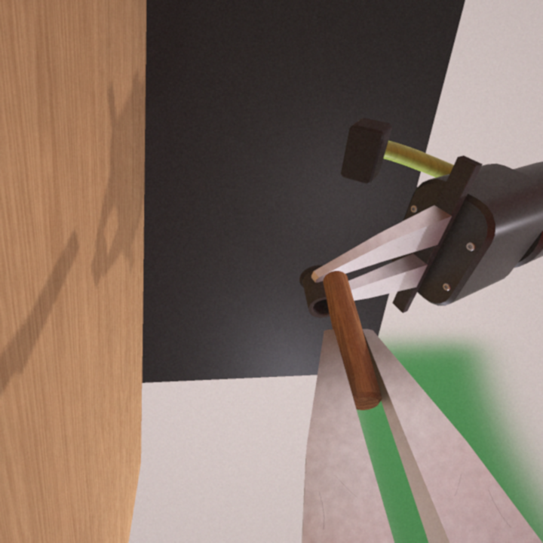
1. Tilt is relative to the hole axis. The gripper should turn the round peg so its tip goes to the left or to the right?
So the tip goes to the left.
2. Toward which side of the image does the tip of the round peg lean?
Right
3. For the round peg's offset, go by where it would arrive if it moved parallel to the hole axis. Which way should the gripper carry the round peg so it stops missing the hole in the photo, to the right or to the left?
It should carry it to the left.
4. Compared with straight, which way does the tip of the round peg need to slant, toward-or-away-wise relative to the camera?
Toward the camera
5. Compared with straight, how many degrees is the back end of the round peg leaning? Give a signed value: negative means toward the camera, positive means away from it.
-4°
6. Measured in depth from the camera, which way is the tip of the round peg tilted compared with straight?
Away from the camera
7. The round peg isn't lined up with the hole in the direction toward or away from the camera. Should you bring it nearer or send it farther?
Farther
